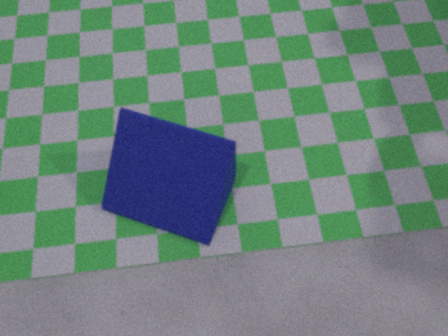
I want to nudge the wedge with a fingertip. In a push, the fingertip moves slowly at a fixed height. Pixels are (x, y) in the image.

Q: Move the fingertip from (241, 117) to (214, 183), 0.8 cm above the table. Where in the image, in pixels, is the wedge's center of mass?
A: (171, 173)

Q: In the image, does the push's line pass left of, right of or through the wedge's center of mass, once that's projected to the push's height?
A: Right of it

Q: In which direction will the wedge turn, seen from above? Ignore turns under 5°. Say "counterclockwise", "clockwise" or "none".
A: clockwise
